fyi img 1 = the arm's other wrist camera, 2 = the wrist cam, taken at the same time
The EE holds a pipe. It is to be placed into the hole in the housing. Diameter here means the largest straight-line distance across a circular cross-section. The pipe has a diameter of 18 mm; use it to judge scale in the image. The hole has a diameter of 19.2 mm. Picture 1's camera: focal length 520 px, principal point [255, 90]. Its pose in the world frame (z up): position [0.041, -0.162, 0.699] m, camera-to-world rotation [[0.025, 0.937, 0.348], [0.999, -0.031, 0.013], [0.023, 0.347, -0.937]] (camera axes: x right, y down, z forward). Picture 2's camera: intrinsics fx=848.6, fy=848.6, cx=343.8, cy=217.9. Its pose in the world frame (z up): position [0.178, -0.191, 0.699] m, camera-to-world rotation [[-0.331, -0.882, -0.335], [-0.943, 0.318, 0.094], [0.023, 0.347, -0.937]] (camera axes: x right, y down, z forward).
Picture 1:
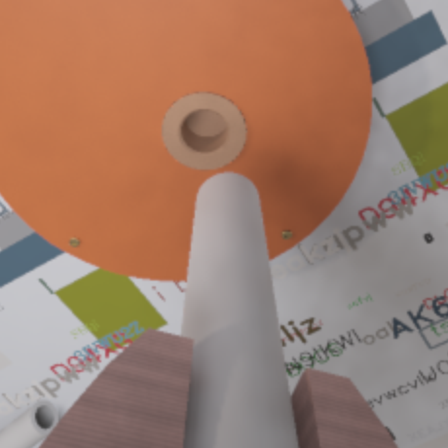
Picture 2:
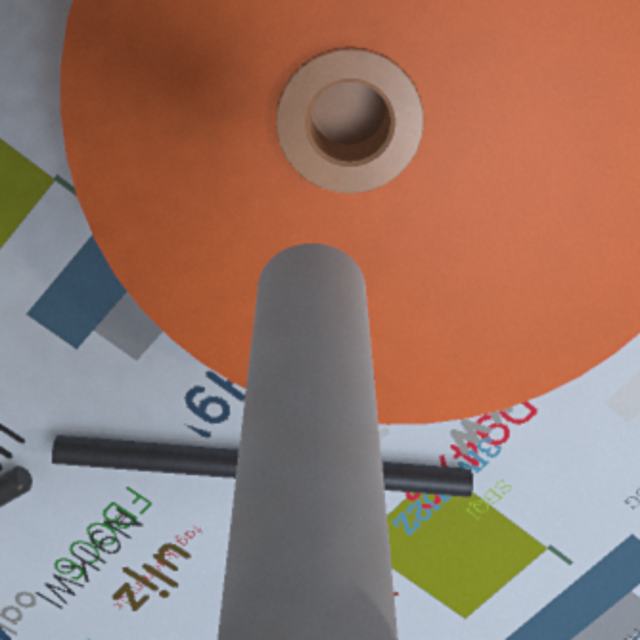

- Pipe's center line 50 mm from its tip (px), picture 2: [309, 528]
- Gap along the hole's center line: 0.066 m

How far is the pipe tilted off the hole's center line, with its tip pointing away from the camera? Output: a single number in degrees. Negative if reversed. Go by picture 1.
8
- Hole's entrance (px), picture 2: [350, 123]
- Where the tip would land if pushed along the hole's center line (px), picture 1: [232, 112]
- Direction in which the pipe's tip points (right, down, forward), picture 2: [-0.03, -0.47, 0.88]

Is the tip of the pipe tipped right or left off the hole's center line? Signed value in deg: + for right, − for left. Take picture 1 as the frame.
-1
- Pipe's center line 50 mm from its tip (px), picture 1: [230, 314]
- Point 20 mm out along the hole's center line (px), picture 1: [200, 155]

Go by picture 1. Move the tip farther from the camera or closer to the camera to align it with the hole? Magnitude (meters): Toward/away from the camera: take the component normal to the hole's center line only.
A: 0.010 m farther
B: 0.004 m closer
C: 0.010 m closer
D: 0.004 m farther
A

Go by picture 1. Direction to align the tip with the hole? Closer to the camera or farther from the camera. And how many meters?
Farther, 0.010 m

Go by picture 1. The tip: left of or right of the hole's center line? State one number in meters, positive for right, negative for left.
0.010
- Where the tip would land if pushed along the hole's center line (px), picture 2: [315, 172]
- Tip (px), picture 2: [311, 290]
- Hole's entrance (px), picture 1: [204, 132]
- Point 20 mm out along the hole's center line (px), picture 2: [353, 146]
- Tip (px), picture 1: [228, 202]

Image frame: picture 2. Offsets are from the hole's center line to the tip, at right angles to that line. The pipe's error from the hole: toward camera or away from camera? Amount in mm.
Away from camera, 12 mm.
